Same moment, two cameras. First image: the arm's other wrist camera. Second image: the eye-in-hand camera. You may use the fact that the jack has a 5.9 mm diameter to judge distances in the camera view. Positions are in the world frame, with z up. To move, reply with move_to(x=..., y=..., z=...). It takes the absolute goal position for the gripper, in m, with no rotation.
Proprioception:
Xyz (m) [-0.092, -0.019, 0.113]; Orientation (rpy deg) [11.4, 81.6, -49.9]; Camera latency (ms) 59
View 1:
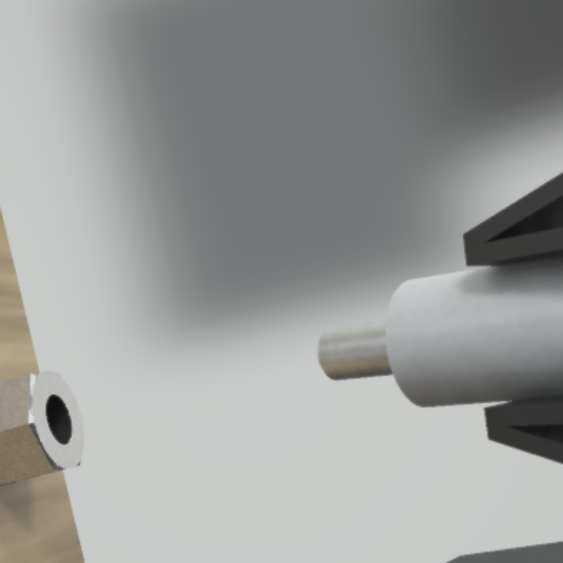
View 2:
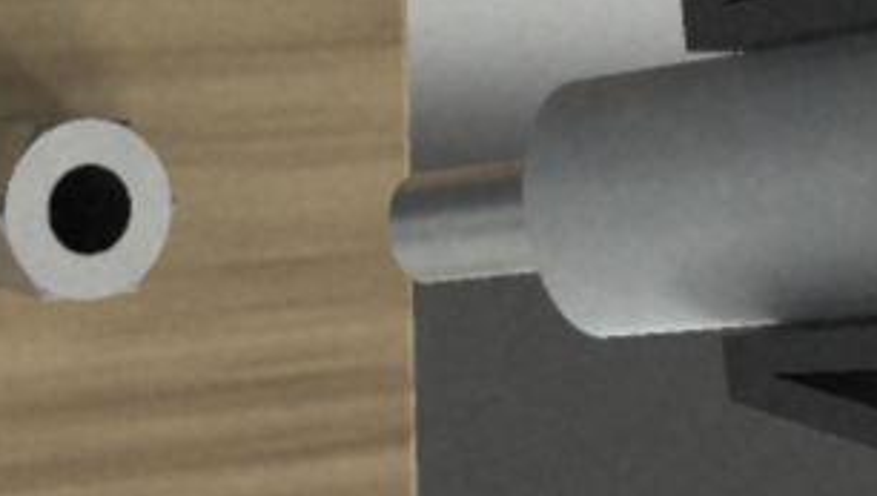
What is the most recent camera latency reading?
59 ms

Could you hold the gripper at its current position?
move_to(x=-0.092, y=-0.019, z=0.113)
